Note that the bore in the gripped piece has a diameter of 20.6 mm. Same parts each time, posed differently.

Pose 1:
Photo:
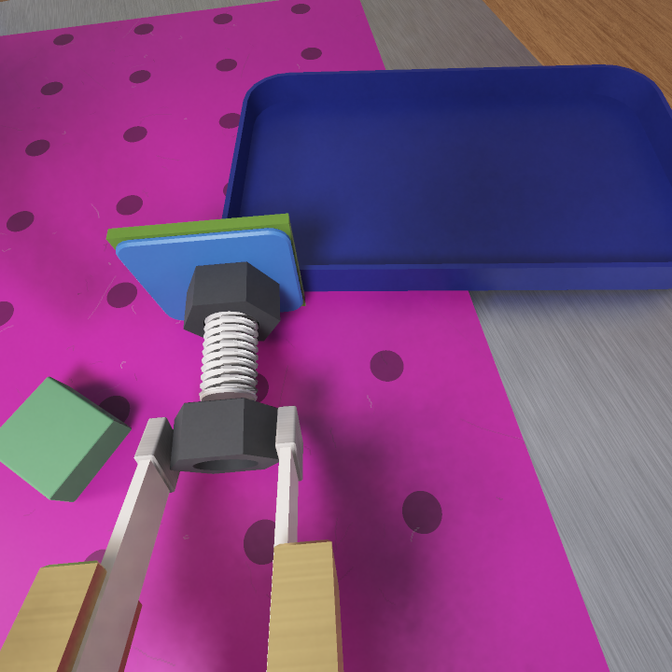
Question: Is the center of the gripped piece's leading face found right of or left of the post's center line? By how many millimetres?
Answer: 0.0 mm

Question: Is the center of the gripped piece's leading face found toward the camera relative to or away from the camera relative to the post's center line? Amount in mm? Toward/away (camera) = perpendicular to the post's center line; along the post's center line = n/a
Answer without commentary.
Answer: 0.0 mm

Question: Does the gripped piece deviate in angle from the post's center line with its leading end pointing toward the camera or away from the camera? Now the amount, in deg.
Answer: 0 degrees

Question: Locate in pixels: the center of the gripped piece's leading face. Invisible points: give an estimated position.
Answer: (228, 413)

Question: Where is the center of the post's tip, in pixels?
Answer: (228, 400)

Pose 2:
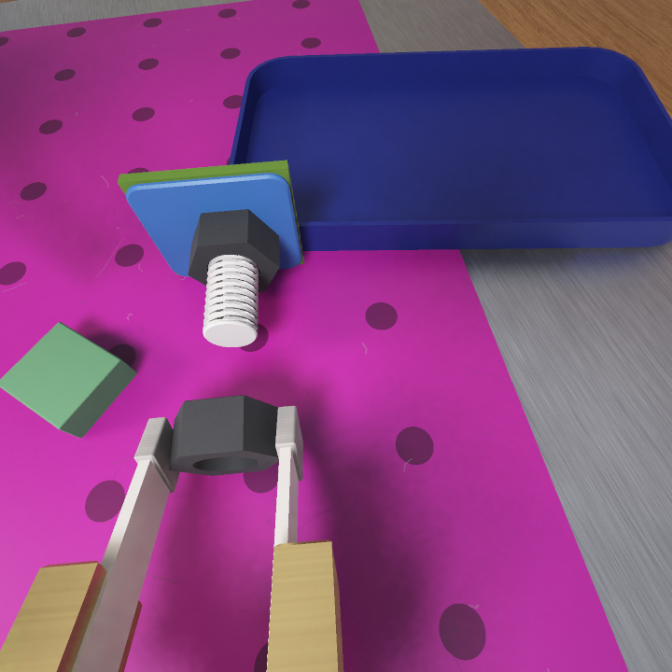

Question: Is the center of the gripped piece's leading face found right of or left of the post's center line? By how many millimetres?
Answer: right, 0.5 mm

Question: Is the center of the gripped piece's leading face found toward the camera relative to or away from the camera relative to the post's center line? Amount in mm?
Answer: away, 4.0 mm

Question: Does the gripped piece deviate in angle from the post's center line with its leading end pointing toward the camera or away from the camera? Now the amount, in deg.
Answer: away, 1 degree

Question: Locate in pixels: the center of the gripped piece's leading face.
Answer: (228, 413)

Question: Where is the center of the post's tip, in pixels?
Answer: (230, 336)

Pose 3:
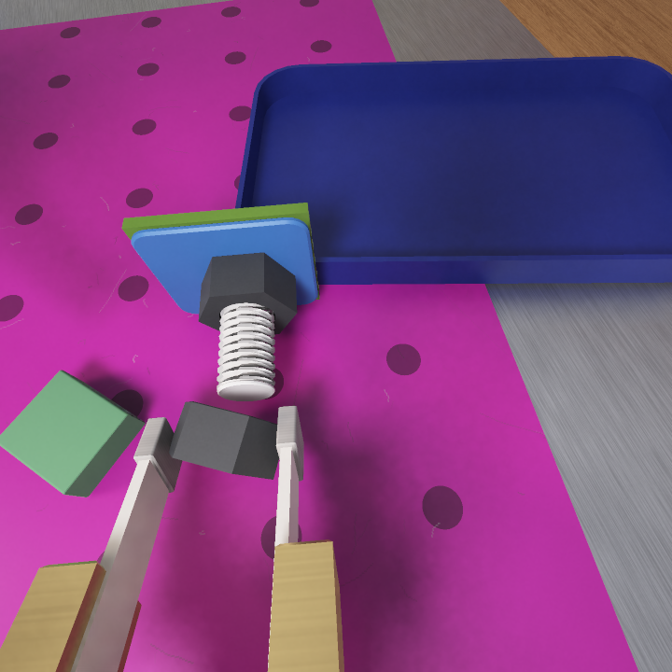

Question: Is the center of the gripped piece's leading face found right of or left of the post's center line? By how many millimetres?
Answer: left, 3.3 mm

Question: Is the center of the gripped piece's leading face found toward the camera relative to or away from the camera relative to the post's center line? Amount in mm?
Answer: away, 3.5 mm

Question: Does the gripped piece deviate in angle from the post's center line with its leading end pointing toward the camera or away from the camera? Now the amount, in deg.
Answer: toward, 13 degrees

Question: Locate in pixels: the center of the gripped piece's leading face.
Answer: (235, 414)

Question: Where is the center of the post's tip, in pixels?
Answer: (246, 393)
